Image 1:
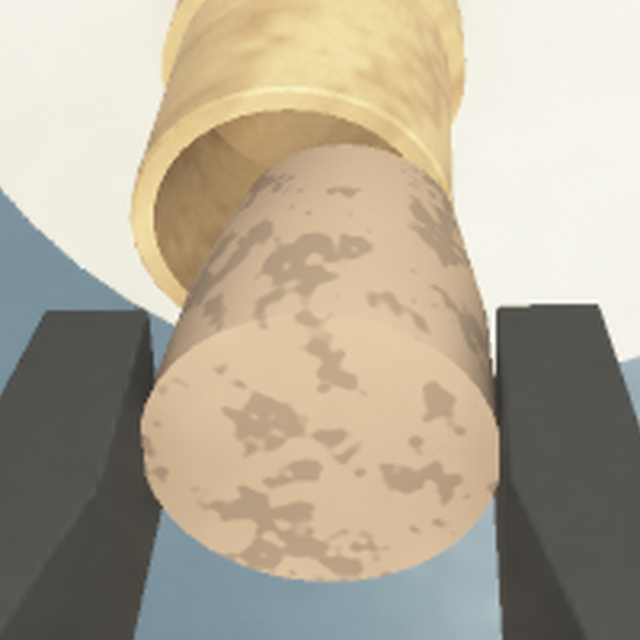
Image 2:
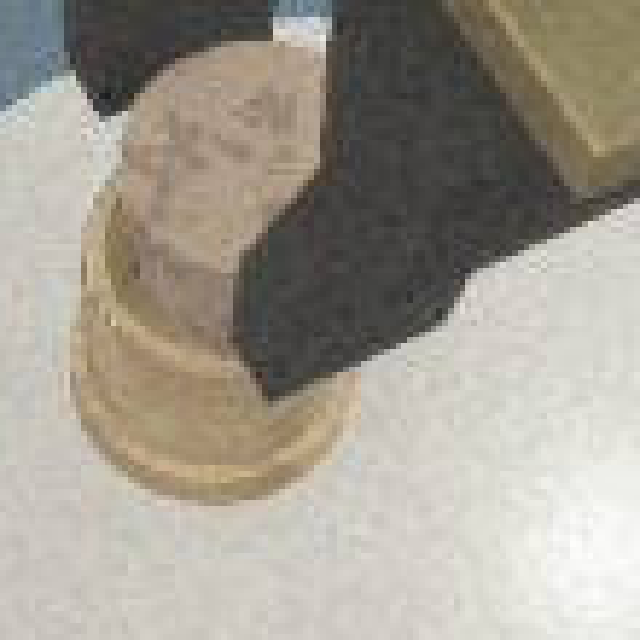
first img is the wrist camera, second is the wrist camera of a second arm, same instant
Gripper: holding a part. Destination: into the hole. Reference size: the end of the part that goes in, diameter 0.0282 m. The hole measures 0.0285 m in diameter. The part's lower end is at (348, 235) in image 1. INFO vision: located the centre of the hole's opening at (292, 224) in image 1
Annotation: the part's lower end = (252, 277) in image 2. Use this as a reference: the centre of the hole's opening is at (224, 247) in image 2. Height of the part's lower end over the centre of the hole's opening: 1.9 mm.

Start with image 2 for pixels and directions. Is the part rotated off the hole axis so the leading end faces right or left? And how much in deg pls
1 degree right
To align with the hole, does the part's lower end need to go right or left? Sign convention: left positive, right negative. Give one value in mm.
3.6
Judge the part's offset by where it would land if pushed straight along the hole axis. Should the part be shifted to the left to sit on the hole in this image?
Yes
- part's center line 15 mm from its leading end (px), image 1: (332, 361)
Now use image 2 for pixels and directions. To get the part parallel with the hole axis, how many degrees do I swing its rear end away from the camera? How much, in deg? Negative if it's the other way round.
-2
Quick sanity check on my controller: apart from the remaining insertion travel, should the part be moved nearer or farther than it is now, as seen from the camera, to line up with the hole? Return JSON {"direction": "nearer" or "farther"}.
{"direction": "farther"}
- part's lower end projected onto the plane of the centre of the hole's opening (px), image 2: (251, 285)
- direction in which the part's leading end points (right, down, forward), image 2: [-0.02, 0.44, 0.90]
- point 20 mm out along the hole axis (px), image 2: (234, 150)
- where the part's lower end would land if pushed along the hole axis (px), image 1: (349, 221)
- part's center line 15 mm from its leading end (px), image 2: (258, 203)
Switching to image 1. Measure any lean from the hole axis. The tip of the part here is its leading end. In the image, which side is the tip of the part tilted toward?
Right
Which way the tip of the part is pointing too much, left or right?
It points too much to the right.
